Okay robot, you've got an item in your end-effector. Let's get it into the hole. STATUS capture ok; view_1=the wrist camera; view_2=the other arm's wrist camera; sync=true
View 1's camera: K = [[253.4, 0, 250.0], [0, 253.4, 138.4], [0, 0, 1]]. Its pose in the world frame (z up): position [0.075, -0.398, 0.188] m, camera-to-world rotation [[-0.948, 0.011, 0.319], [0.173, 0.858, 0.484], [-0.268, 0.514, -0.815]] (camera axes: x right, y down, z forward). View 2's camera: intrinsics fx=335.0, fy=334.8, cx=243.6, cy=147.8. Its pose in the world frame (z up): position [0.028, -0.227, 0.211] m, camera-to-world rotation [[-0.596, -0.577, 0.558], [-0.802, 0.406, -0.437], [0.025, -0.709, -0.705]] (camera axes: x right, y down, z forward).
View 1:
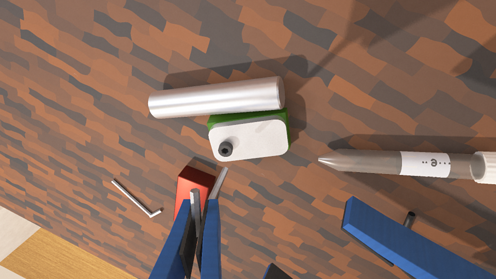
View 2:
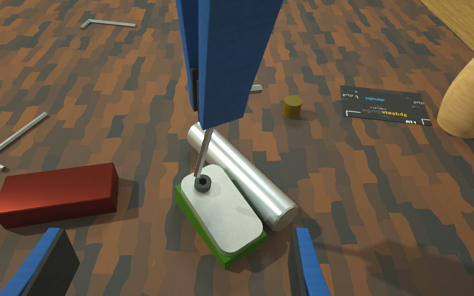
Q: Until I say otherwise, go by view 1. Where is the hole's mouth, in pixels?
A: (225, 151)
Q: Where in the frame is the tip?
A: (225, 169)
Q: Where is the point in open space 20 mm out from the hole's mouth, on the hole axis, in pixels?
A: (221, 166)
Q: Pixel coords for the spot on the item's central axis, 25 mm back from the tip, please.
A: (217, 186)
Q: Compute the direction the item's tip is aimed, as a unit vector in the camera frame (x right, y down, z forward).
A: [0.12, -0.35, 0.93]
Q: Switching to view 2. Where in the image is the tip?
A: (196, 175)
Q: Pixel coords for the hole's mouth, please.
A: (203, 181)
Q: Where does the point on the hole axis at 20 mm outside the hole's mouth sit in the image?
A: (205, 166)
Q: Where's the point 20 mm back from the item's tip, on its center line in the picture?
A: (202, 155)
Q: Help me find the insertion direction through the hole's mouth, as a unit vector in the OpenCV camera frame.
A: [-0.16, 0.56, 0.81]
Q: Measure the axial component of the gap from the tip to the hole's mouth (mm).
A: 15.5 mm
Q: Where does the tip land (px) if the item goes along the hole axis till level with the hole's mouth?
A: (195, 186)
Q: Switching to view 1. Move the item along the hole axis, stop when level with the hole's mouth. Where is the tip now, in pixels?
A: (228, 157)
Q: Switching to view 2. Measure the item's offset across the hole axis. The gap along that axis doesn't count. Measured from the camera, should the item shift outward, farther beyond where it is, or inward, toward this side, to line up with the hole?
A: Outward
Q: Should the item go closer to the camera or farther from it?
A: Farther
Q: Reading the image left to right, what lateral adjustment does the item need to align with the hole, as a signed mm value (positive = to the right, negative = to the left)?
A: +4.5 mm
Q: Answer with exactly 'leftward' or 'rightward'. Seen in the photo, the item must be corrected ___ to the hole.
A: rightward
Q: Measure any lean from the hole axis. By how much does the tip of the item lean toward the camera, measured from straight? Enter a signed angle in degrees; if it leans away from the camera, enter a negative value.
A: 8°
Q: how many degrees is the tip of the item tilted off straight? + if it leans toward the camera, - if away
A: +8°
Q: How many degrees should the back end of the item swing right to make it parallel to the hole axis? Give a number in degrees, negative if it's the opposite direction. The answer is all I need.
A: -6
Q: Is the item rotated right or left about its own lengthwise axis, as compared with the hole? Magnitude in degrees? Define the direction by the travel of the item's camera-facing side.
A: Hard to tell from this view: somewhere between 29 degrees left and 9 degrees right. I'd look again from closer, or from another side.
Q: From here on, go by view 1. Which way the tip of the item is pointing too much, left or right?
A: It points too much to the right.
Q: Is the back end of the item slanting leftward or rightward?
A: It slants leftward.
